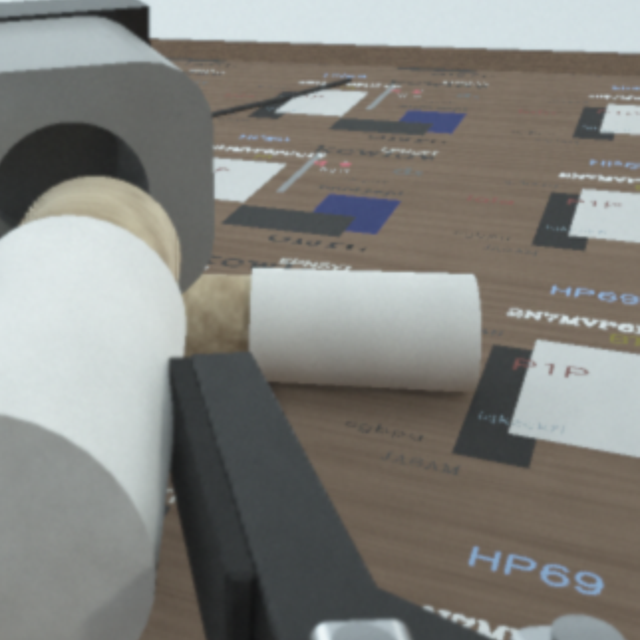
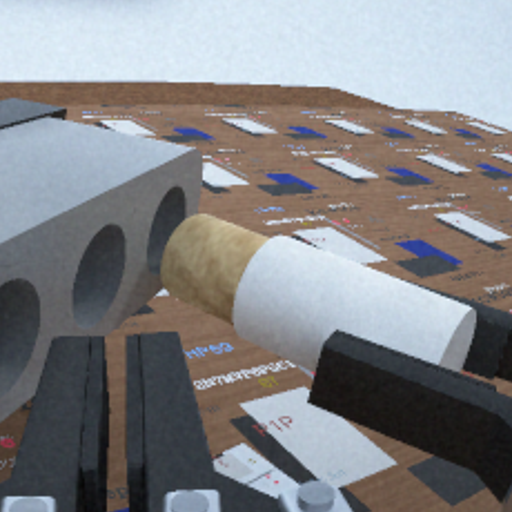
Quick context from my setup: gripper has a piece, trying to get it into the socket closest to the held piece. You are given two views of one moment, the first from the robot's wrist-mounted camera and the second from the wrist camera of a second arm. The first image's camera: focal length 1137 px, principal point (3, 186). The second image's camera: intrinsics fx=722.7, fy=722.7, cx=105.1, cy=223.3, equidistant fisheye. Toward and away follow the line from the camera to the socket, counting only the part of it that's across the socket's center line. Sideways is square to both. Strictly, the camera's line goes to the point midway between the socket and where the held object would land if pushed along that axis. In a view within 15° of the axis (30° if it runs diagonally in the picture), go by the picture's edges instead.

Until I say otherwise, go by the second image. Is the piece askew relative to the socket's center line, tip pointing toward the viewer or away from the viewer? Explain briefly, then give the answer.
If it were straight, the piece would be seen about 72° from end-on
It's seen about 57° from end-on
Its tail end leans 72 - 57 = 15° toward the viewer, so its tip points away from the viewer
So: away
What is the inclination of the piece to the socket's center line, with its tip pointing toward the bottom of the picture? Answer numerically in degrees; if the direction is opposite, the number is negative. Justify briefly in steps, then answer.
Tip at (188, 254)
50 mm back along its center line: (331, 316)
If it were straight, that would be at (348, 300)
The difference has a component of 18.7 px toward the bottom of the picture
At about 3.64 px/mm, that's 18.7 / 3.64 = 5.1 mm
Its tail end leans asin(5.1 / 50) = 6° that way, so its tip points toward the top of the picture
So: -6
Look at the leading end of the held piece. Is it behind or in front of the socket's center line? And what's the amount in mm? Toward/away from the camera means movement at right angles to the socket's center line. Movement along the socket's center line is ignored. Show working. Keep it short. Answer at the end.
The second image: tip at (188, 254), socket at (167, 230)
The first image: tip at (98, 253), socket at (69, 201)
Let g be the gap along the axis, d the offset away from the second image's camera, and s the offset downward in the second image
s ≈ 5.3 mm
In the second image it looks 8.2 mm out along the axis: 0.94 g + 0.34 d = 8.2
In the first image it looks 0.4 mm across the axis (right is positive): 0.7 d - 0.72 s = 0.4
Solving: g = 6.5 mm, d = 6.0 mm
So: 6.0 mm behind
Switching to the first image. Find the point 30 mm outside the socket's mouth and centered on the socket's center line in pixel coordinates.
(100, 263)
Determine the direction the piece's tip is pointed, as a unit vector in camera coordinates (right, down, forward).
[0.20, -0.28, 0.94]
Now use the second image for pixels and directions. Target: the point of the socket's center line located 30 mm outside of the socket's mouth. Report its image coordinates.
(262, 256)
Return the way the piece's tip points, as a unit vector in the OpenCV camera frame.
[-0.70, -0.30, 0.65]
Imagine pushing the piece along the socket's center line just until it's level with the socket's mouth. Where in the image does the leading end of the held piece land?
(169, 249)
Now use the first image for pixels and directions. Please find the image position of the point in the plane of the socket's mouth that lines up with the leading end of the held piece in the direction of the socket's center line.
(91, 240)
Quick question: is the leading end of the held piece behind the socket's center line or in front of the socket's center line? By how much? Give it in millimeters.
8.0 mm behind
